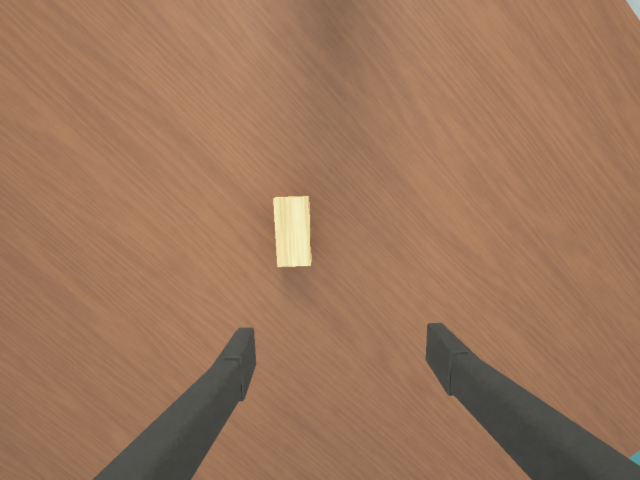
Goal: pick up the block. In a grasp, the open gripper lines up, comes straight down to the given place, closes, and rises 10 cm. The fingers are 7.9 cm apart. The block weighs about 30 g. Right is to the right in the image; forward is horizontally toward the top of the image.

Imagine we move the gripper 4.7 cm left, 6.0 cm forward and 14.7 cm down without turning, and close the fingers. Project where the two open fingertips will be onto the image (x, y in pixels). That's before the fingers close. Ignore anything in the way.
[233, 200] and [319, 199]

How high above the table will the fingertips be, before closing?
1.3 cm

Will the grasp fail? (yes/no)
no

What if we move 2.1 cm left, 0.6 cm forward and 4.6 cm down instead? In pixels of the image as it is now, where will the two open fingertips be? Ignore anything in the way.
[235, 297] and [364, 294]

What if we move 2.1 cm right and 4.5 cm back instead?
[301, 430] and [461, 426]

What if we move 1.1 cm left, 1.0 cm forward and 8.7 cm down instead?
[263, 271] and [368, 268]

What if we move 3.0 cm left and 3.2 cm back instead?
[195, 407] and [360, 403]

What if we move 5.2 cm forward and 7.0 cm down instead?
[273, 217] and [392, 214]

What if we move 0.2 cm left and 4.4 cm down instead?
[267, 307] and [396, 304]

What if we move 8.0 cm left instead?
[79, 347] and [252, 343]

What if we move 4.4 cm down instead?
[270, 307] and [399, 304]
